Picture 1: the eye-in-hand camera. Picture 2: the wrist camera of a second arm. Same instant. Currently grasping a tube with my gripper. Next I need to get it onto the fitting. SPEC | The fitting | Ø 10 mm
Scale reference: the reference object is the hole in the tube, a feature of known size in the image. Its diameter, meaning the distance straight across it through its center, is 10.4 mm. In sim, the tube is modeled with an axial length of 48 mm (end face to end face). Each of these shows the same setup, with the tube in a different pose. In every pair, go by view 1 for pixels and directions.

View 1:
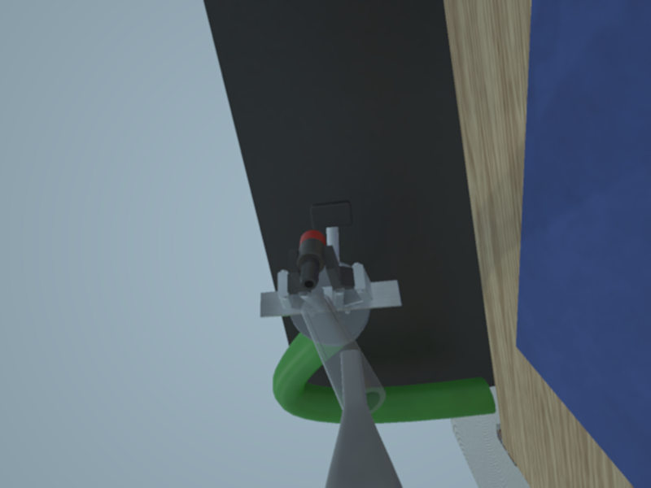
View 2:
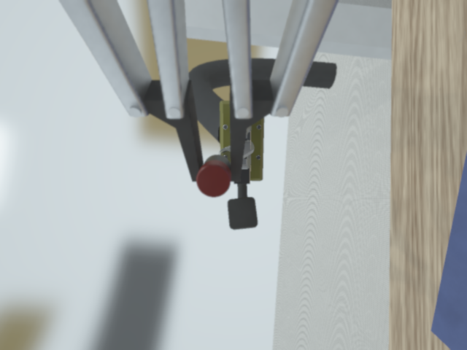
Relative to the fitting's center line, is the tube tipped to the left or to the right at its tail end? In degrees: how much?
20 deg right
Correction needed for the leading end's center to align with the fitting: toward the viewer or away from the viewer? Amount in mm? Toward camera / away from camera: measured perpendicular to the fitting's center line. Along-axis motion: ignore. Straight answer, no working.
1.9 mm away
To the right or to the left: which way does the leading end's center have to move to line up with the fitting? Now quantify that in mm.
4.2 mm left
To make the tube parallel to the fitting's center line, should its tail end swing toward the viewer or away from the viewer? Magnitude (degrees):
4 deg away
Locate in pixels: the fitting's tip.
(309, 284)
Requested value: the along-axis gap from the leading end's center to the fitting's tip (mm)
18.0

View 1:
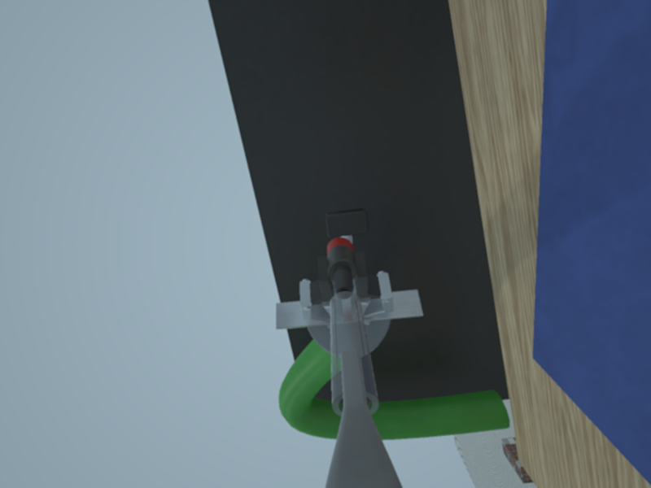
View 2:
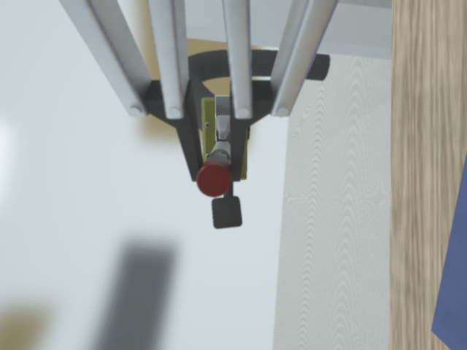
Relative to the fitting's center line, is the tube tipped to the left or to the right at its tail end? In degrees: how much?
0 deg
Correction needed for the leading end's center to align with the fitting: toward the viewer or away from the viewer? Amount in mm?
0.0 mm
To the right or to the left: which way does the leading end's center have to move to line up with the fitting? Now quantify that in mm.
0.0 mm
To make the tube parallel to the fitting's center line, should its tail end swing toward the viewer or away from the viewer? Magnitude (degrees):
0 deg
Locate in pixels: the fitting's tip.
(344, 293)
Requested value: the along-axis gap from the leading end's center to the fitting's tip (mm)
7.7

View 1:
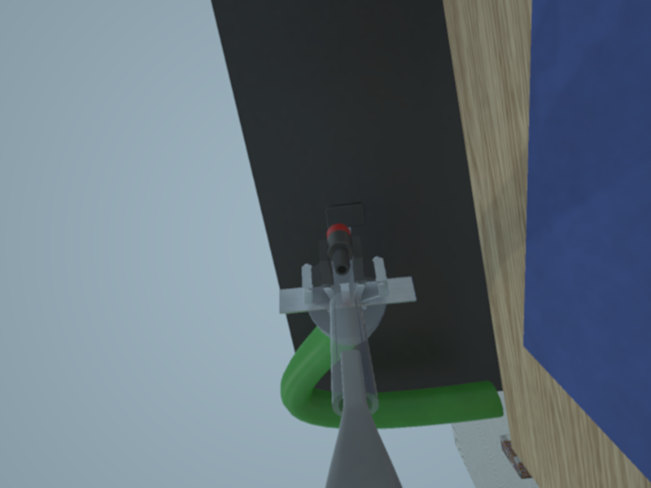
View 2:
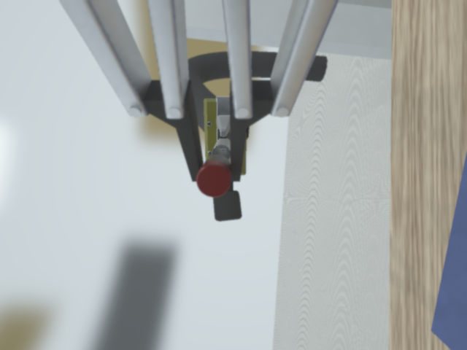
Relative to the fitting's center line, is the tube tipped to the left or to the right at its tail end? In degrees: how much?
0 deg
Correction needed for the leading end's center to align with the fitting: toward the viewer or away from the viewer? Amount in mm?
0.0 mm
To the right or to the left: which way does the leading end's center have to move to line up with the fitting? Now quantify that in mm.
0.0 mm
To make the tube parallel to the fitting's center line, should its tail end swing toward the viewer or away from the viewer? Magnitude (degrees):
0 deg
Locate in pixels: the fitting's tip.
(342, 269)
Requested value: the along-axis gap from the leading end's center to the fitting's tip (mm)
28.4

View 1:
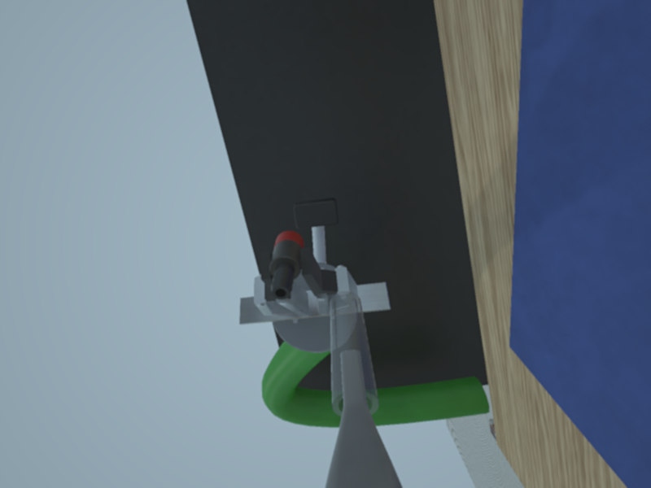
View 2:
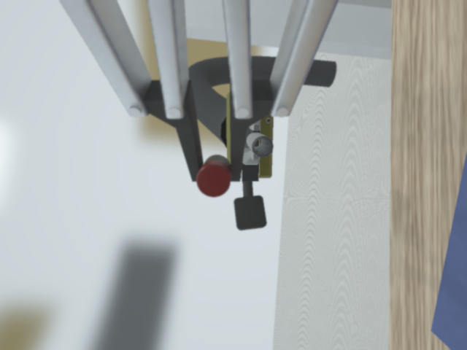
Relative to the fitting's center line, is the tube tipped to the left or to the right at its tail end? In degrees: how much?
1 deg left
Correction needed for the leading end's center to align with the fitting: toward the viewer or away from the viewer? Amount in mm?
4.8 mm toward
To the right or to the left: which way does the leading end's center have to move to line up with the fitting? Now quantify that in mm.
29.5 mm left
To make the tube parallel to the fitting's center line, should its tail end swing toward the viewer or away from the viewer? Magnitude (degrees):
2 deg away
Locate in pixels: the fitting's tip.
(280, 293)
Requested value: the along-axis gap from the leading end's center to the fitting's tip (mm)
0.5

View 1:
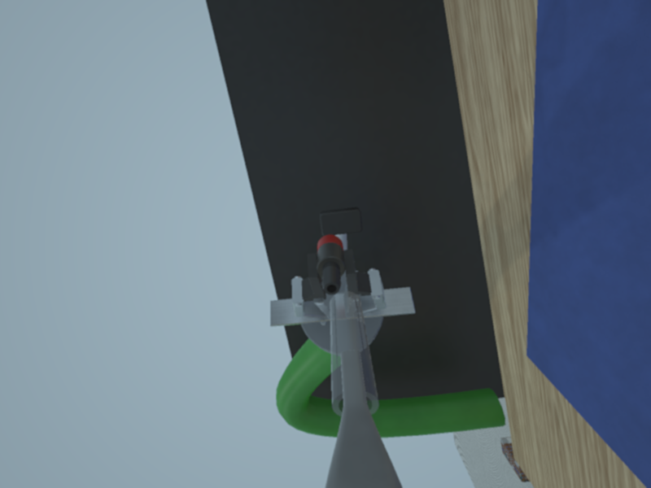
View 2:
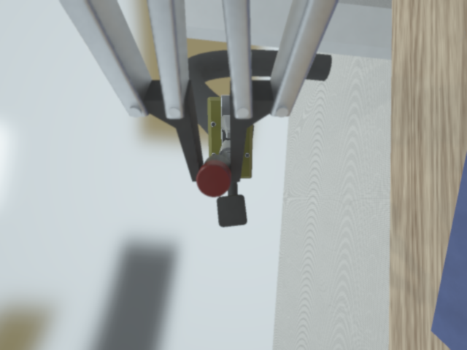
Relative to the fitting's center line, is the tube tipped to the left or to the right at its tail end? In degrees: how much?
0 deg
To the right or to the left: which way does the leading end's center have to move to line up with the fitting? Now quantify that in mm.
6.1 mm left
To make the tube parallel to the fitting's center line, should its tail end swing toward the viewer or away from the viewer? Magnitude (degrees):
0 deg
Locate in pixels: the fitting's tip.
(331, 288)
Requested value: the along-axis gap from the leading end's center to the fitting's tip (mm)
11.3
